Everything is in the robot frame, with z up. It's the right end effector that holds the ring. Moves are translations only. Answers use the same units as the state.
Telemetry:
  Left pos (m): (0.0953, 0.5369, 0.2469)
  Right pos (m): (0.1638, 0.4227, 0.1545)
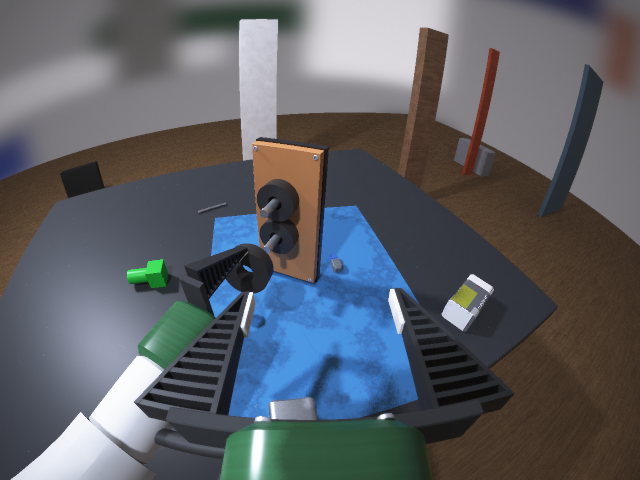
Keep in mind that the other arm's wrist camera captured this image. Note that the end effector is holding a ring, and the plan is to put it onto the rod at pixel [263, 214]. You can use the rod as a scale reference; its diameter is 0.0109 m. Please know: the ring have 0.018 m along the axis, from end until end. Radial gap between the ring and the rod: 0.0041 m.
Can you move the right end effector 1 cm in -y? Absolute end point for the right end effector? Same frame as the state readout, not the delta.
(0.1638, 0.4127, 0.1545)
